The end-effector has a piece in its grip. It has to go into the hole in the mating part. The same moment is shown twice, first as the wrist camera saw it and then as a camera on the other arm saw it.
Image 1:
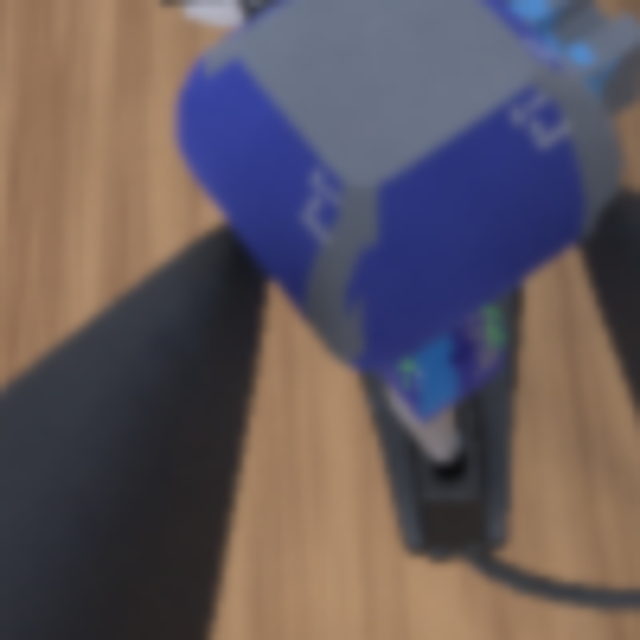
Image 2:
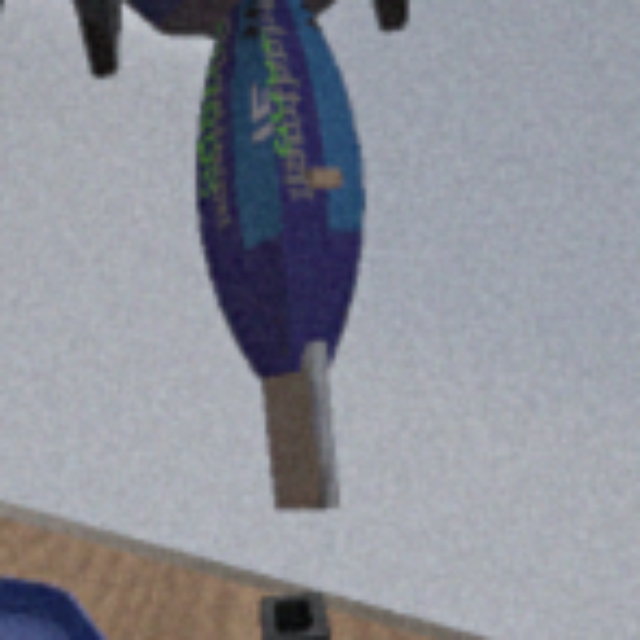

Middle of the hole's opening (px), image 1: [446, 439]
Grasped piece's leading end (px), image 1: [422, 423]
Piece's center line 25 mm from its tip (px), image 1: [415, 354]
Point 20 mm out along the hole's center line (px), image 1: [439, 369]
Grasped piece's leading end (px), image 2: [306, 508]
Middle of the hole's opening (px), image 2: [293, 614]
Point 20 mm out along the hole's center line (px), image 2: [279, 466]
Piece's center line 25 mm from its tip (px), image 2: [287, 307]
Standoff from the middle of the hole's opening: 13.2 mm
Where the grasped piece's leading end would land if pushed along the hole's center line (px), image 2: [314, 601]
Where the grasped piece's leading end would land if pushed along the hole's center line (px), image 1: [427, 467]
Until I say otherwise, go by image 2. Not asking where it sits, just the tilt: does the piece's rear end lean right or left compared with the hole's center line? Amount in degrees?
0°
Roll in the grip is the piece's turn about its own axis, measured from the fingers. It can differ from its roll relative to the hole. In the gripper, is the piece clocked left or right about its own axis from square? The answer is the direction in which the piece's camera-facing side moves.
Right
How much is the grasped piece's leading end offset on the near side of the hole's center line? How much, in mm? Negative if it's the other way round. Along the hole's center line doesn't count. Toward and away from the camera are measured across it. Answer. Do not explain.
-4.4
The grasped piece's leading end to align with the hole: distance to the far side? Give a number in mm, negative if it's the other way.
-4.4
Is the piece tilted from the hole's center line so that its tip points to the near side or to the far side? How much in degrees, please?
9° to the near side
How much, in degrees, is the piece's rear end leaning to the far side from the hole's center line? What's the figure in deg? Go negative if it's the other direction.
9
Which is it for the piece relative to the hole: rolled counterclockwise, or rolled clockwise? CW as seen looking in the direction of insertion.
Counterclockwise
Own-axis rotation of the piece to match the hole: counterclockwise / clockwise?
Clockwise
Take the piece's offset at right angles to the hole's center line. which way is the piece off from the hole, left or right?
right
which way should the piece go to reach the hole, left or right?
left
